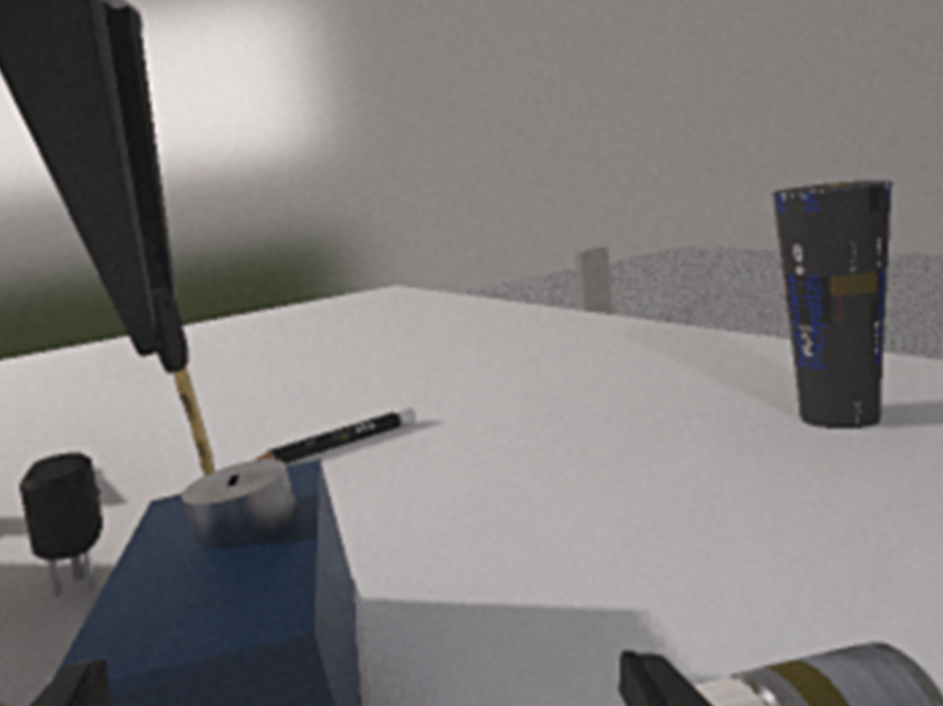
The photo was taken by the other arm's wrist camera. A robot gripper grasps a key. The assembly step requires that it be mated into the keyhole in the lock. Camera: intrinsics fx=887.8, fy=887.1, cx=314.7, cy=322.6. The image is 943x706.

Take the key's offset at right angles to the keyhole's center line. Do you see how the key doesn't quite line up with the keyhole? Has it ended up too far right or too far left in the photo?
It's ended up too far left.
